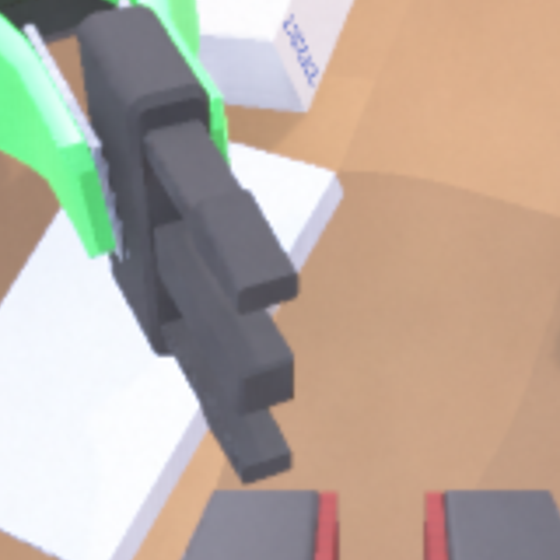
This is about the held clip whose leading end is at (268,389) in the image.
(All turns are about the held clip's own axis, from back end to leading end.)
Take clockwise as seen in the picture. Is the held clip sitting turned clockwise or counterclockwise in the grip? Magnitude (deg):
Clockwise, 5°
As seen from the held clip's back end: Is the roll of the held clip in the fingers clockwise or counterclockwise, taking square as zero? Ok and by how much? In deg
Counterclockwise, 5°
